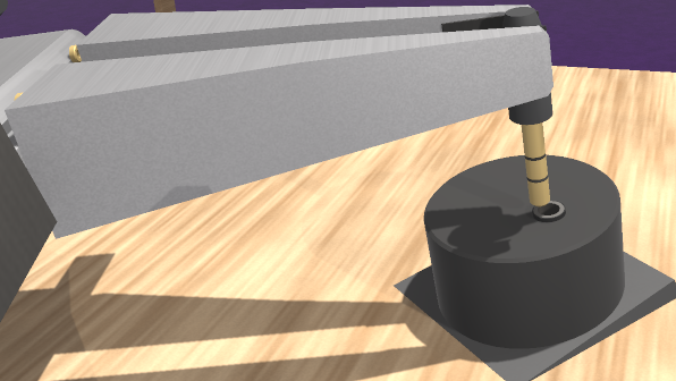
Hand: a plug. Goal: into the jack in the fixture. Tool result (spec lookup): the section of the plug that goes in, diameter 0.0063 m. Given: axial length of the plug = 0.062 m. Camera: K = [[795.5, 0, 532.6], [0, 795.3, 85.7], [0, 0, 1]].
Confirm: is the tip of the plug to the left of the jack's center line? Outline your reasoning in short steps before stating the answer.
Tip at (540, 202), jack at (548, 209)
Gap along the axis ≈ 2.9 mm
Pushed straight in, it lands at (541, 210)
Its miss has a component of 7.9 px left
Scale that way ≈ 3.24 px/mm
Offset = 7.9 / 3.24 = 2.4 mm
Answer: Yes
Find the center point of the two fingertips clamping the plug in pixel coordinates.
(544, 47)
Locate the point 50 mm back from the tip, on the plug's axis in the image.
(524, 51)
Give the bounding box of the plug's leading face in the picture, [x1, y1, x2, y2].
[533, 199, 547, 206]
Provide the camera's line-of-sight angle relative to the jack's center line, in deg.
58 degrees
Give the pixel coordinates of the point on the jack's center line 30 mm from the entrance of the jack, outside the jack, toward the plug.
(540, 122)
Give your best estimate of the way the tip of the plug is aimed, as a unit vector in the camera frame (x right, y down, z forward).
[0.09, 0.91, 0.40]
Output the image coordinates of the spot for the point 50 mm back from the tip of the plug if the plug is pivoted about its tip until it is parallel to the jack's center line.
(524, 51)
